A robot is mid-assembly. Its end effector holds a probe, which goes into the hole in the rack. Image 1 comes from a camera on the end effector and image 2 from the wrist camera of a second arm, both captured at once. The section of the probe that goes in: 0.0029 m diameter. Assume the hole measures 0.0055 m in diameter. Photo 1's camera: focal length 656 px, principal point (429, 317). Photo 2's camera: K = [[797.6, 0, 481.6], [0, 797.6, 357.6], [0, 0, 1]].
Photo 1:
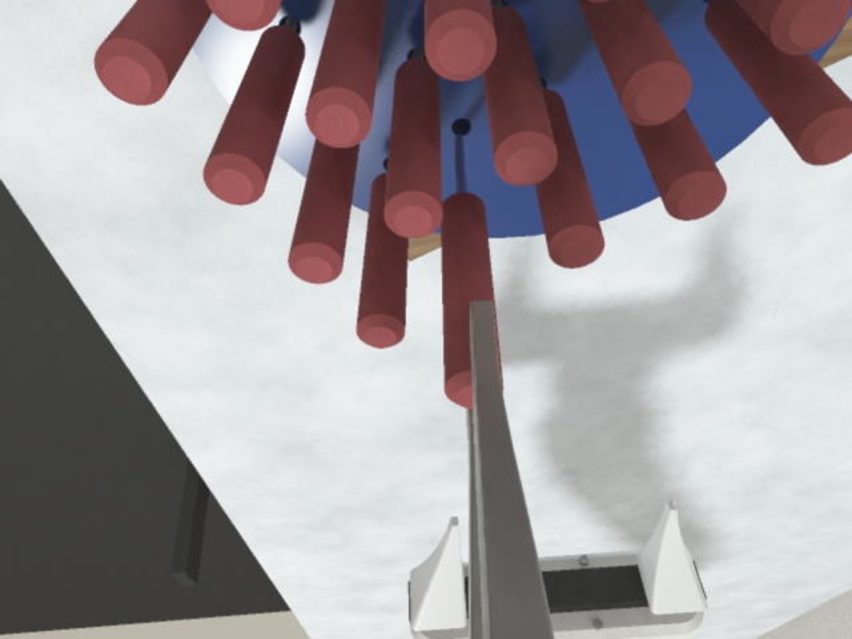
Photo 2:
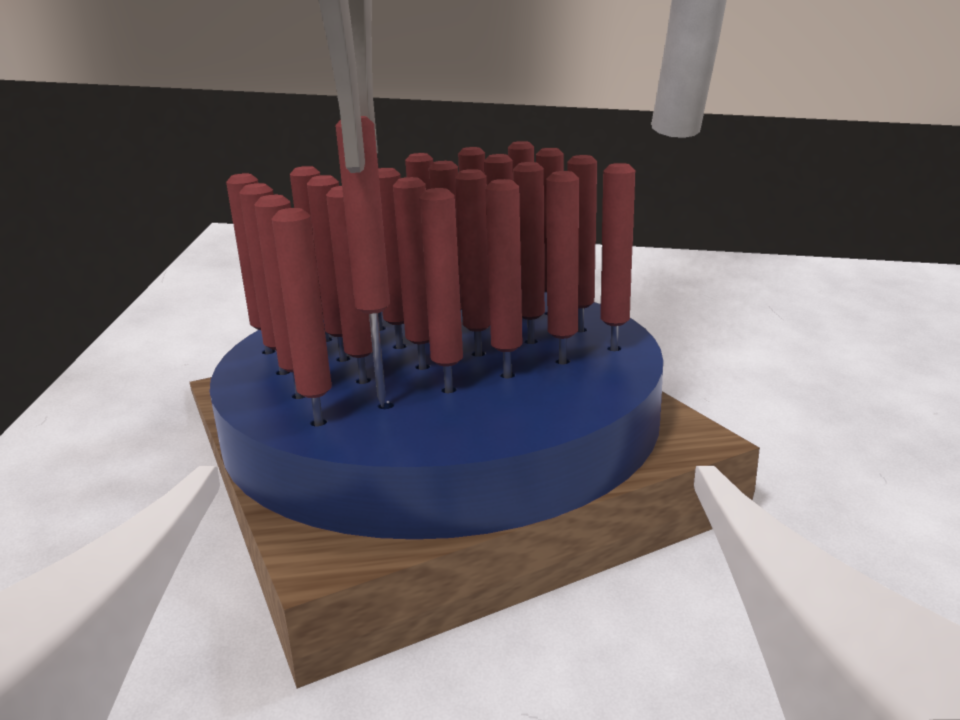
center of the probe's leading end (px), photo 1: (458, 133)
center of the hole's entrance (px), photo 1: (461, 127)
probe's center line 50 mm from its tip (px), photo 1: (464, 242)
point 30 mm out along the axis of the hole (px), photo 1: (465, 187)
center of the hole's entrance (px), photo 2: (386, 405)
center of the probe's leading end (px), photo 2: (382, 407)
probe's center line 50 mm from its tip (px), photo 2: (368, 267)
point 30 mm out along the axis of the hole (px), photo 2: (378, 324)
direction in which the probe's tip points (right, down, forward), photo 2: [0.04, 0.92, 0.40]
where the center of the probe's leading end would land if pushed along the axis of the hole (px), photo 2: (382, 407)
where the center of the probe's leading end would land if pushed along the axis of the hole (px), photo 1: (458, 132)
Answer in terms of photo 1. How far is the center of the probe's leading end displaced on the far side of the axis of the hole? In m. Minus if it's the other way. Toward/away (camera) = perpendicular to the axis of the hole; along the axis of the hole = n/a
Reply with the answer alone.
0.0017
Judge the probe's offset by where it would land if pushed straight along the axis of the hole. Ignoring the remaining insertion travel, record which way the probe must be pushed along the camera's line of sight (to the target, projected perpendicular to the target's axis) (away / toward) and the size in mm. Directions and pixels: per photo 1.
Toward, 1.7 mm
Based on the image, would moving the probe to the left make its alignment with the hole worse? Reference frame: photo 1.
Yes
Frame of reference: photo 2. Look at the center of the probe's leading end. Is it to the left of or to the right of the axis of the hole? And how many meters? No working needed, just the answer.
left, 0.0013 m
